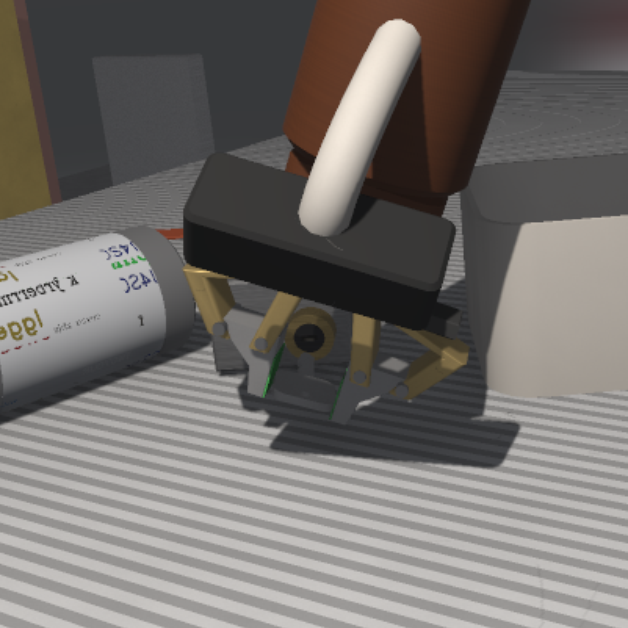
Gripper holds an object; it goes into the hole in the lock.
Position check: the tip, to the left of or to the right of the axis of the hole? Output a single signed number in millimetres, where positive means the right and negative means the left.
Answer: 0.9
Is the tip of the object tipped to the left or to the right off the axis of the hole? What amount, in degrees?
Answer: 5° left
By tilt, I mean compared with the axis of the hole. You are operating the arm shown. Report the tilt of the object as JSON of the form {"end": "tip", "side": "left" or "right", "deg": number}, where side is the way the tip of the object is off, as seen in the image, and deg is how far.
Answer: {"end": "tip", "side": "left", "deg": 5}
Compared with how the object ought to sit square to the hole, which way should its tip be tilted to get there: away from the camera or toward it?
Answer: Toward it
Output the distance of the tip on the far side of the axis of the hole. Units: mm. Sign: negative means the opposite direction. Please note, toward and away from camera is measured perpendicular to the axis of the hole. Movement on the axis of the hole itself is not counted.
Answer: 2.0
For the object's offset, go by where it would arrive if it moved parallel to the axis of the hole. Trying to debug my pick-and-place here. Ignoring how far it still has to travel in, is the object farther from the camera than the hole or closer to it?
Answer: Farther
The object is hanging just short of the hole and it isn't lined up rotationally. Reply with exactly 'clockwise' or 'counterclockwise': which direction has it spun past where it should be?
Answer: clockwise
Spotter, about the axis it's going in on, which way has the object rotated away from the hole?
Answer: Clockwise
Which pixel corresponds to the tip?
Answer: (306, 355)
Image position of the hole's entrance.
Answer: (309, 338)
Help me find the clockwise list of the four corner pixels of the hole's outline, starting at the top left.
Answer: (300, 335), (317, 334), (317, 340), (301, 341)
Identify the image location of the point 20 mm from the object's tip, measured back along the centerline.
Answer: (304, 374)
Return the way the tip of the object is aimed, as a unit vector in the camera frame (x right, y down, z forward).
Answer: [-0.11, -0.29, 0.95]
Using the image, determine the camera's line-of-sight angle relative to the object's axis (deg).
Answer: 21
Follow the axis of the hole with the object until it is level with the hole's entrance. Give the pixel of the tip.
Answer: (309, 343)
